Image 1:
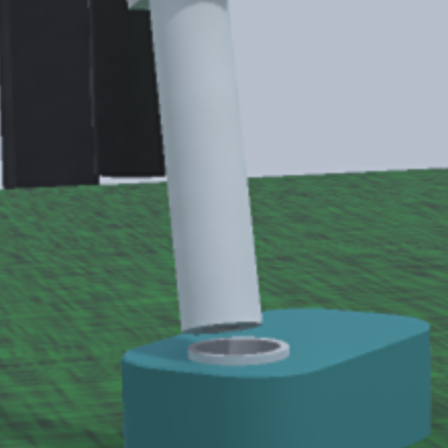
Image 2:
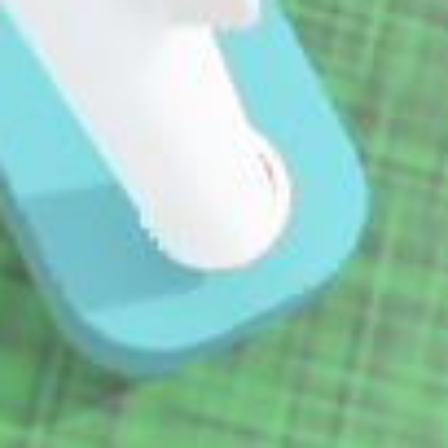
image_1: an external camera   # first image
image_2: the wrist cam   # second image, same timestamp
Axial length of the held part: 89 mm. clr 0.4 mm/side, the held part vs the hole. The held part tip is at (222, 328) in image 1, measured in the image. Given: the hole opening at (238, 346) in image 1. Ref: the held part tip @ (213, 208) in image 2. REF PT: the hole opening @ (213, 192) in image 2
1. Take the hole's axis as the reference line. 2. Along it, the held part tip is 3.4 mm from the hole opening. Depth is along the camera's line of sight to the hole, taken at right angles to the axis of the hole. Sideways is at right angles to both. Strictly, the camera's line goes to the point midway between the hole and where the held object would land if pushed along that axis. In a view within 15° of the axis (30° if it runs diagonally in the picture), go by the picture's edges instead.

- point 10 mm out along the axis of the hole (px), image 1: (237, 289)
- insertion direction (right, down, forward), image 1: [0.02, 0.99, 0.16]
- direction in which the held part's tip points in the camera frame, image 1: [0.10, 0.98, -0.14]
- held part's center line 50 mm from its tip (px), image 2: (113, 18)
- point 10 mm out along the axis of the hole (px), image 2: (226, 168)
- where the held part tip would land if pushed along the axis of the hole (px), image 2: (209, 216)
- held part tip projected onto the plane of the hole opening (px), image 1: (222, 348)

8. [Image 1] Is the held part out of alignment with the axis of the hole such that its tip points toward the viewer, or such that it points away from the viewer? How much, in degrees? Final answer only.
toward, 17.3 degrees

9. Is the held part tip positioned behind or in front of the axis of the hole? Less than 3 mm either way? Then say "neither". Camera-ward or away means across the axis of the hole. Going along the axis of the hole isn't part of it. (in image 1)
neither

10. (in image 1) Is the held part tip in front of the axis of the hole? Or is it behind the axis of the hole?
in front

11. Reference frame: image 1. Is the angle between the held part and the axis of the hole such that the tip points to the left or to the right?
right

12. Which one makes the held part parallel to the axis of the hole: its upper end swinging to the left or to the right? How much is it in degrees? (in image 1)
right, 4.5 degrees
